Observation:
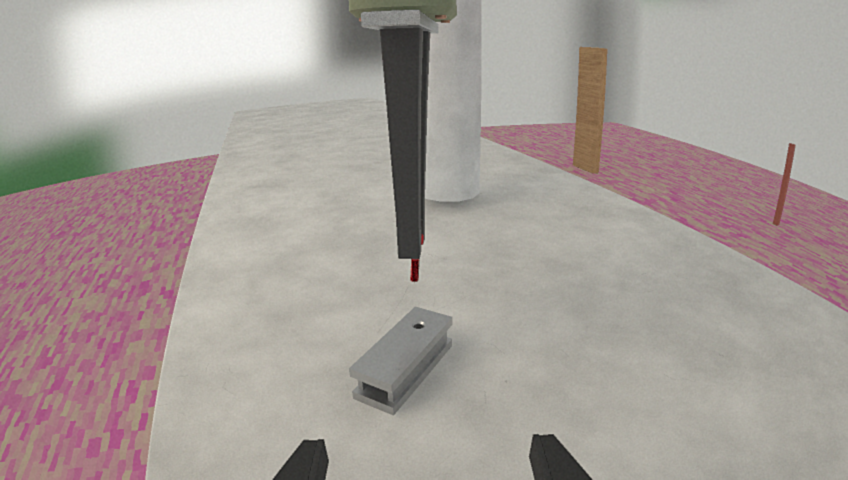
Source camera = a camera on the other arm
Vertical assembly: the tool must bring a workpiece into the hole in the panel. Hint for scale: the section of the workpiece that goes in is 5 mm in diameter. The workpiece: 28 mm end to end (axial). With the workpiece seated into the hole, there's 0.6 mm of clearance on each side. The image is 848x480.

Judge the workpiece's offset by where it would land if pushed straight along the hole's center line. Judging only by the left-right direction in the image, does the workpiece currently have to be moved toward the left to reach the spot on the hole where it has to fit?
No
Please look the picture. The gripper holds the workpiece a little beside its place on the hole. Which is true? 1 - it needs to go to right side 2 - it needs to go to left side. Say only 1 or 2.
1
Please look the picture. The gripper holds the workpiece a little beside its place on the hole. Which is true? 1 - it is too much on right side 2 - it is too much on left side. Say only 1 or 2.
2
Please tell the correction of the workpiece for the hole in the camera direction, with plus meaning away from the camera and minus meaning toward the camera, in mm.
-4.5 mm
